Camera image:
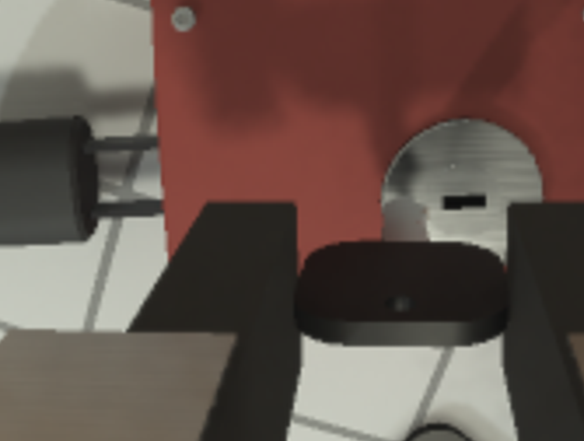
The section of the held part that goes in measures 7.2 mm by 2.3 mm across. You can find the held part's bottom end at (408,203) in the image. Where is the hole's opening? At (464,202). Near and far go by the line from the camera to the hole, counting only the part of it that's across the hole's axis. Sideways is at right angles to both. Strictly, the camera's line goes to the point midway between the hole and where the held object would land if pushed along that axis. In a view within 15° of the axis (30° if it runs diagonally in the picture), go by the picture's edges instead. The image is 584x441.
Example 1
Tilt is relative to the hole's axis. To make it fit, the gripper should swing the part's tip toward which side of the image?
Left
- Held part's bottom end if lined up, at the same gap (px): (467,206)
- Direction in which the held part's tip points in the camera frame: [0.03, -0.34, 0.94]
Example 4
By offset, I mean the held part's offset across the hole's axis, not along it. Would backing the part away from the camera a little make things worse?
No
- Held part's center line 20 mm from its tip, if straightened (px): (423,241)
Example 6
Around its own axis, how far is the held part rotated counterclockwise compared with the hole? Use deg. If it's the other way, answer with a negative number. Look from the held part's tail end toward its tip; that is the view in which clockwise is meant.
0
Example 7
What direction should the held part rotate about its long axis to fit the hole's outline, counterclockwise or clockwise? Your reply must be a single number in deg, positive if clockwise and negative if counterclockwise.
0
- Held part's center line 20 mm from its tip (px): (405,246)
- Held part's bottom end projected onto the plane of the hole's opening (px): (406,198)
